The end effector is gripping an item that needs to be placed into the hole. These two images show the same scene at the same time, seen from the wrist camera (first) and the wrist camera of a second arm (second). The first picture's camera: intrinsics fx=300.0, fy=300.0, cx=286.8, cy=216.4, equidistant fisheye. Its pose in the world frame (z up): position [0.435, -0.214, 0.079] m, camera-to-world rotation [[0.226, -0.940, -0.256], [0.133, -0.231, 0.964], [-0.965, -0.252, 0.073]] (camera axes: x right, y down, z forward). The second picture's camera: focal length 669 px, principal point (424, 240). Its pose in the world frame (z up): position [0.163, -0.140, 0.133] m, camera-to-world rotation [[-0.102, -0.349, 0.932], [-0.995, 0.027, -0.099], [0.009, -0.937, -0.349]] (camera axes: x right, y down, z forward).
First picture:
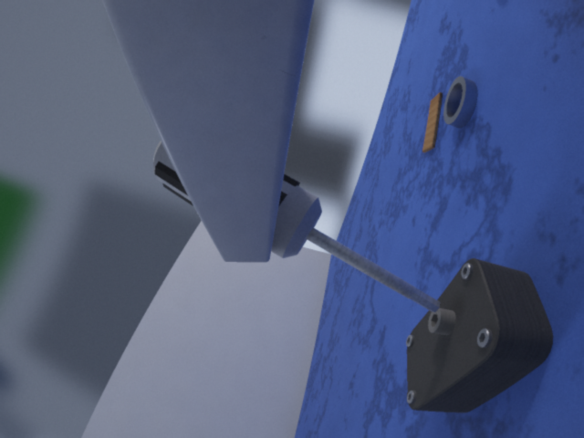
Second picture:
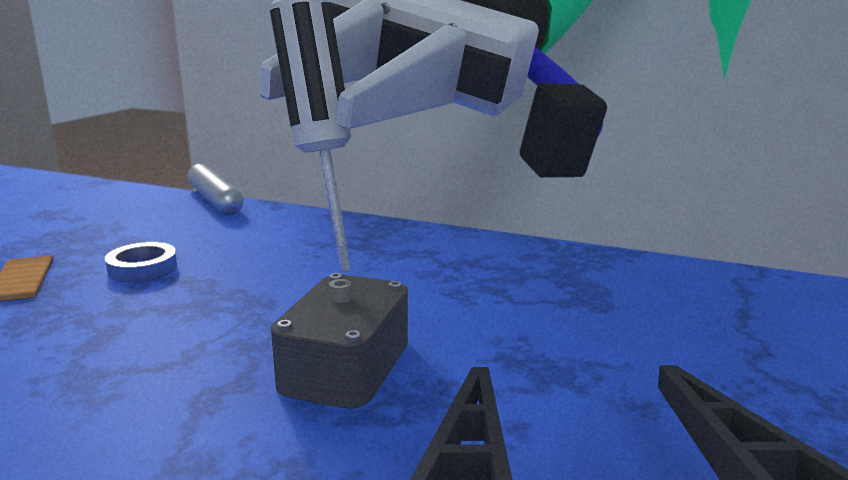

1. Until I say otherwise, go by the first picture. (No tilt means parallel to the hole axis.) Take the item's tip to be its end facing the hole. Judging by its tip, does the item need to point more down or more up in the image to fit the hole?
up
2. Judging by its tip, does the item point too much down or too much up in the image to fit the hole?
down
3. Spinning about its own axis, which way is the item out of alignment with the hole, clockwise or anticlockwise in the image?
It's out clockwise.
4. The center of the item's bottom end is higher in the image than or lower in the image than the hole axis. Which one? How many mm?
4.1 mm higher
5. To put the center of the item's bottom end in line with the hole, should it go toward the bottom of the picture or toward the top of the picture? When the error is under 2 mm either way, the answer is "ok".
down
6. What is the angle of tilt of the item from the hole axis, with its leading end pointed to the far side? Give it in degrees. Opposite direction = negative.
-1
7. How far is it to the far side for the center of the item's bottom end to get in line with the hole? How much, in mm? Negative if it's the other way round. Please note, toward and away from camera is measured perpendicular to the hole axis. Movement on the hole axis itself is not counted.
4.5
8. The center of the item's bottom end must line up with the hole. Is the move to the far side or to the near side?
far side
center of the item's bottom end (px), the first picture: (436, 307)
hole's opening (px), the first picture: (434, 320)
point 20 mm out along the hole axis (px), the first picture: (378, 308)
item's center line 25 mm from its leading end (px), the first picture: (371, 269)
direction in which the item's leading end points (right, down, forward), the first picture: [0.85, 0.50, -0.14]
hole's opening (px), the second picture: (340, 283)
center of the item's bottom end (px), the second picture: (345, 271)
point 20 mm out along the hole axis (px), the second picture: (338, 232)
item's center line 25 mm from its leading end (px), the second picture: (334, 206)
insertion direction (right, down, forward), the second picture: [-0.01, 0.94, 0.35]
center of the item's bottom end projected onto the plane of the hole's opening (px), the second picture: (346, 277)
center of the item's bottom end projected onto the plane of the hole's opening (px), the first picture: (443, 308)
